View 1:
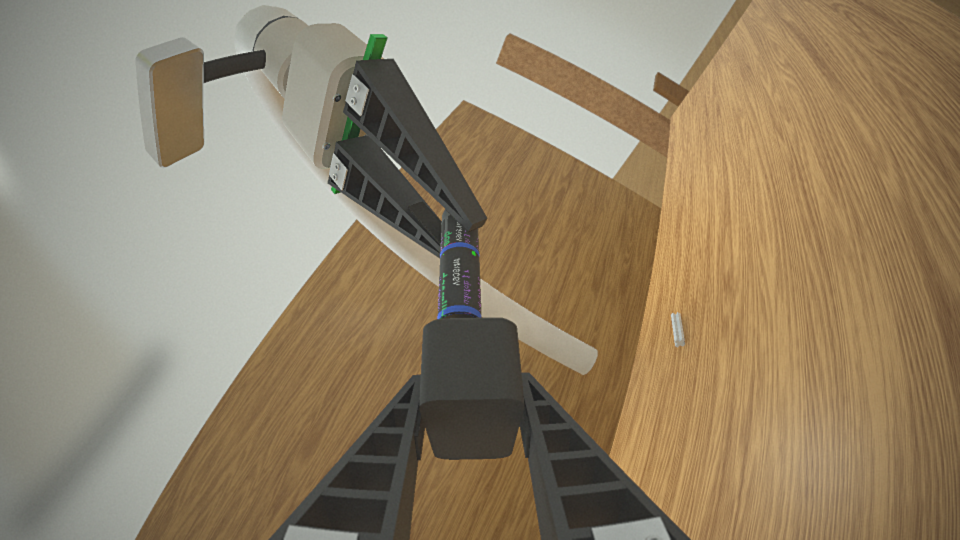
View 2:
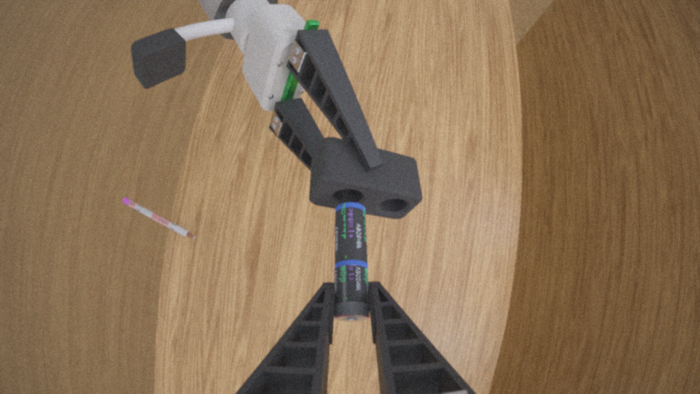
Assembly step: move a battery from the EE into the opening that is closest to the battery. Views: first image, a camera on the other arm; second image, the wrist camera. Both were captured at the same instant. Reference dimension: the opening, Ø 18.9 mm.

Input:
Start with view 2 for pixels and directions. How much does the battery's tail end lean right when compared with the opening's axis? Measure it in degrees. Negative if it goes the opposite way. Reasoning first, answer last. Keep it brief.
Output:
Tip at [350, 209]
50 mm back along its center line: [351, 291]
If it were straight, that would be at [351, 291]
The difference has a component of 0.3 px left
At about 1.88 px/mm, that's 0.3 / 1.88 = 0.2 mm
Its tail end leans asin(0.2 / 50) = 0° that way
Final answer: 0
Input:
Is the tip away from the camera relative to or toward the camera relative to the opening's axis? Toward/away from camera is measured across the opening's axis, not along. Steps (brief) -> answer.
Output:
View 2: tip at [350, 209], opening at [347, 198]
View 1: tip at [459, 324], opening at [471, 347]
Let g be the gap along the axis, d the offset away from view 2's camera, and s the offset to the right in view 2
s ≈ 1.5 mm
In view 2 it looks 6.6 mm out along the axis: 0.85 g + 0.52 d = 6.6
In view 1 it looks -4.7 mm across the axis (right is positive): 0.93 d - 0.38 s = -4.7
Solving: g = 10.5 mm, d = -4.4 mm
Final answer: Toward
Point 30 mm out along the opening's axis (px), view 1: [470, 287]
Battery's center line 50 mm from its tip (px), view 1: [459, 237]
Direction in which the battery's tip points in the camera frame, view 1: [0.02, 0.75, -0.66]
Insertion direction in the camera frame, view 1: [0.02, 0.75, -0.66]
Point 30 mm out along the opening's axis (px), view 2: [348, 242]
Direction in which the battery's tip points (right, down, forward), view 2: [-0.01, -0.85, 0.53]
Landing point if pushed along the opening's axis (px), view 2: [349, 194]
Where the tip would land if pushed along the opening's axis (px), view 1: [459, 347]
